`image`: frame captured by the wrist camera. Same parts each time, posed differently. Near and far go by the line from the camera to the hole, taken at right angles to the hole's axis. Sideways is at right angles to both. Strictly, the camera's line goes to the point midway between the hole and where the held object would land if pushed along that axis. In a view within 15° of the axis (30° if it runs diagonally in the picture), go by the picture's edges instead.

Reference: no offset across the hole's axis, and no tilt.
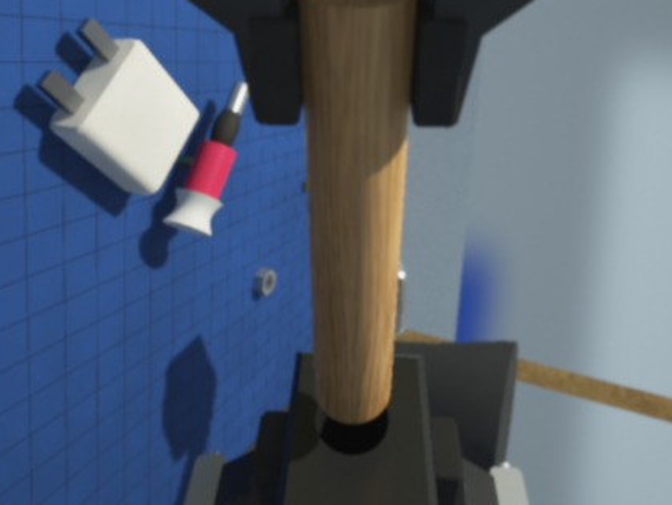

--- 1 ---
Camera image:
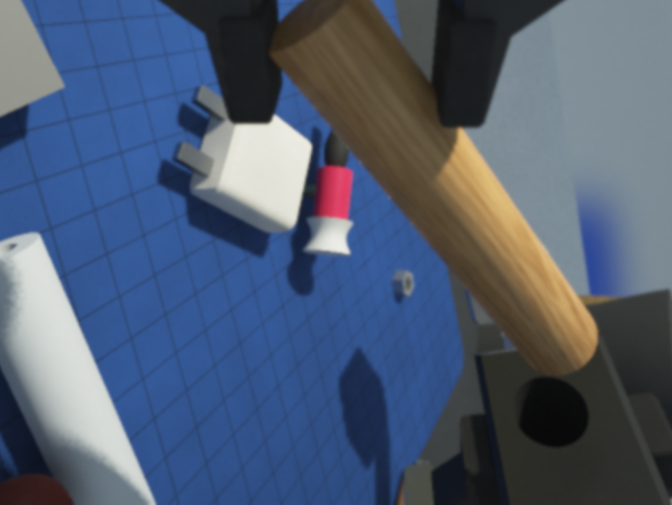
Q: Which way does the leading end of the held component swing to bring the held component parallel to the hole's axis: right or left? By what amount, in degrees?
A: left, 18°

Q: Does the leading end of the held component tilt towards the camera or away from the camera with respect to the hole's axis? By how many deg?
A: away, 5°

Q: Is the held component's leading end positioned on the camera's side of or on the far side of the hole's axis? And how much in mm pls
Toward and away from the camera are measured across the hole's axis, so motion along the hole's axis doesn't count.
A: far side, 1.9 mm

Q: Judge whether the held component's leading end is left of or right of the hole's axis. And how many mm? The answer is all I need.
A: right, 4.0 mm

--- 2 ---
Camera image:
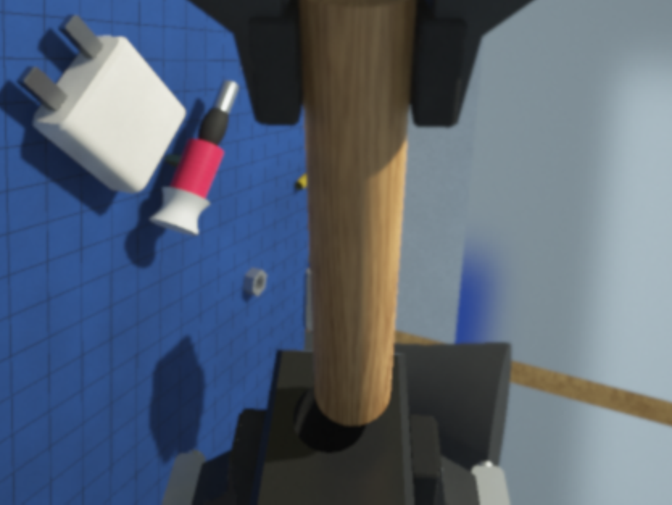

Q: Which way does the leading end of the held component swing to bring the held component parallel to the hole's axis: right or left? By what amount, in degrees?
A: 0°

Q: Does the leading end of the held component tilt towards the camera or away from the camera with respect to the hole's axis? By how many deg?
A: 0°

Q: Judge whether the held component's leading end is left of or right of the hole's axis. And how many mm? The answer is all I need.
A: right, 5.0 mm

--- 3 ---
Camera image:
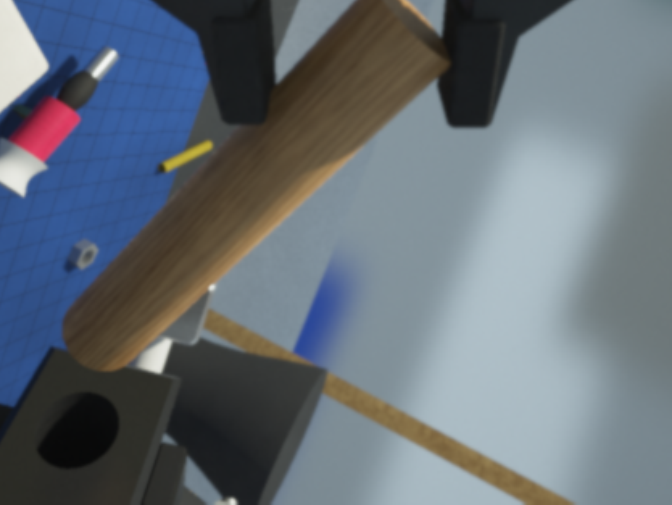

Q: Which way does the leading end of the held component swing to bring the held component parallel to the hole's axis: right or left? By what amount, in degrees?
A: right, 22°

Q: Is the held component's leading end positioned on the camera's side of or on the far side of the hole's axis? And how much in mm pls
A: far side, 4.2 mm

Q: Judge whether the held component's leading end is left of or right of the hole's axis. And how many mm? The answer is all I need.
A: right, 1.2 mm

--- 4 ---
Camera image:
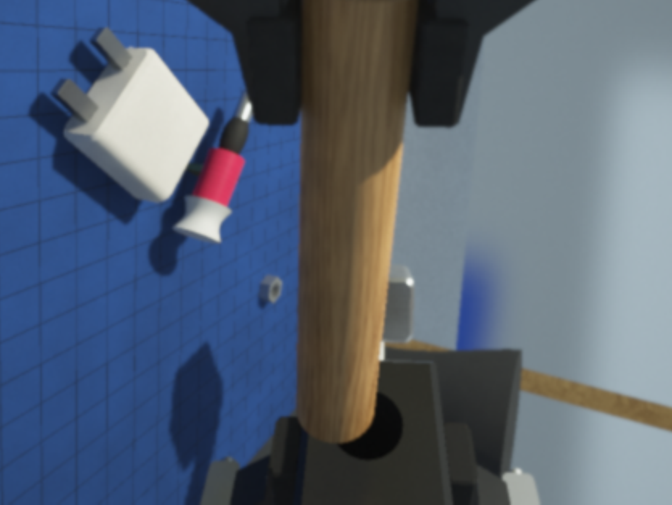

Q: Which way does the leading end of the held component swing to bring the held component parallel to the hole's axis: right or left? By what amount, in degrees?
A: right, 3°

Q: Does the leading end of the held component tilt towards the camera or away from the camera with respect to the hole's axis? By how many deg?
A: towards, 3°

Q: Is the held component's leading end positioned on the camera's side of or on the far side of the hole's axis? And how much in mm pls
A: camera's side, 4.9 mm

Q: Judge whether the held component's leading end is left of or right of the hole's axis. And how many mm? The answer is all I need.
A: left, 7.2 mm

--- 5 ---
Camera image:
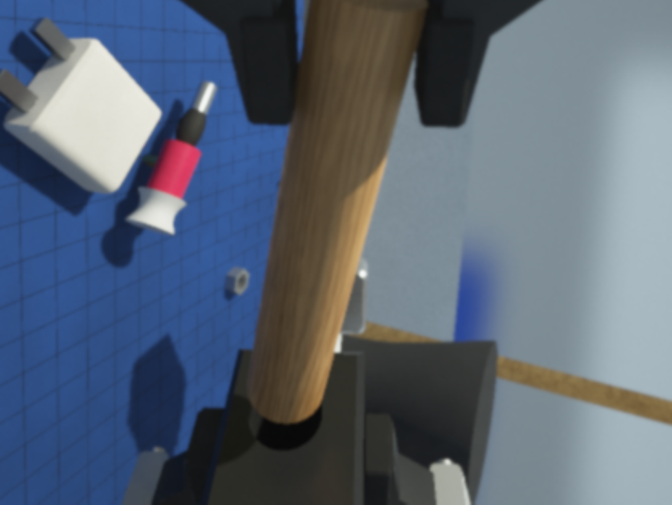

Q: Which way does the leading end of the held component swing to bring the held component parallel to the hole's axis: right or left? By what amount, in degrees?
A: right, 11°

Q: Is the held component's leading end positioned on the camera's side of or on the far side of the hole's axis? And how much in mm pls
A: camera's side, 1.6 mm

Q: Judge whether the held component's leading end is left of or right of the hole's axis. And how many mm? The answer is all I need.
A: right, 0.4 mm

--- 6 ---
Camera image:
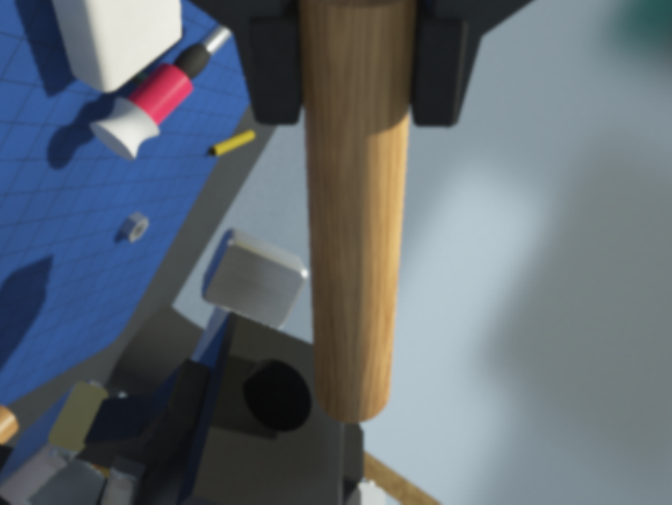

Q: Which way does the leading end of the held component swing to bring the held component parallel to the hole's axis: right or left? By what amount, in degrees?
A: left, 24°

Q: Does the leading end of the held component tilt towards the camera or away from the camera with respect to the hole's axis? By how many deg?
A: away, 17°

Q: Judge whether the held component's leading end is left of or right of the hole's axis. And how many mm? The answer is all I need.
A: right, 11.6 mm

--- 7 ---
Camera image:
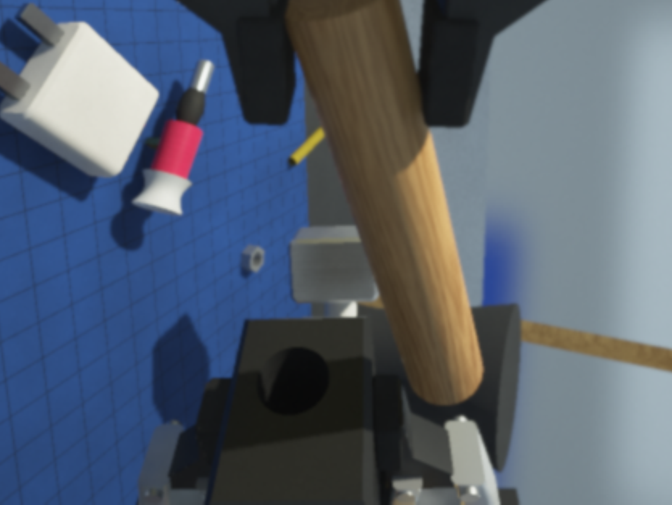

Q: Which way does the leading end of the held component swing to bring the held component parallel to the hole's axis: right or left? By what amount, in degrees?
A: left, 11°

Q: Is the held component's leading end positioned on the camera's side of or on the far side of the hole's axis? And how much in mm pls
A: camera's side, 2.9 mm

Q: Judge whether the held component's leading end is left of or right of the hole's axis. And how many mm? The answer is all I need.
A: right, 34.6 mm
